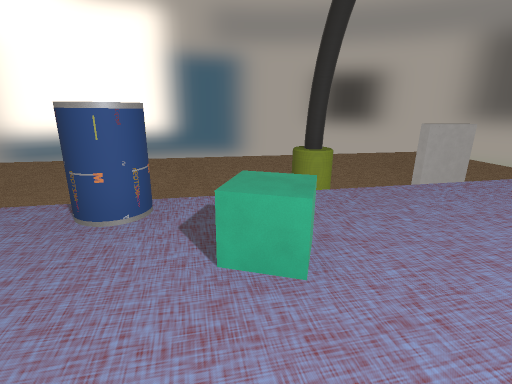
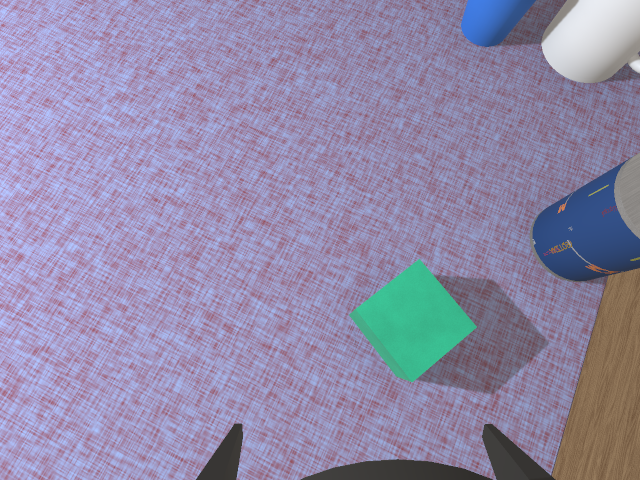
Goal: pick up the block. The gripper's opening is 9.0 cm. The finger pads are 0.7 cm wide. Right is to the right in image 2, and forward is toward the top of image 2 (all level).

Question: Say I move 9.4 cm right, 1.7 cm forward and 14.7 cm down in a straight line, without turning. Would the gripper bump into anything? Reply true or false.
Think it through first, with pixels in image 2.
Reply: Path of the gripper's tip: (363, 430) to (464, 364)
Height above the table: 18.4 cm to 3.7 cm
After 16.0 cm, a finger hits the block at (397, 363).
Answer: true
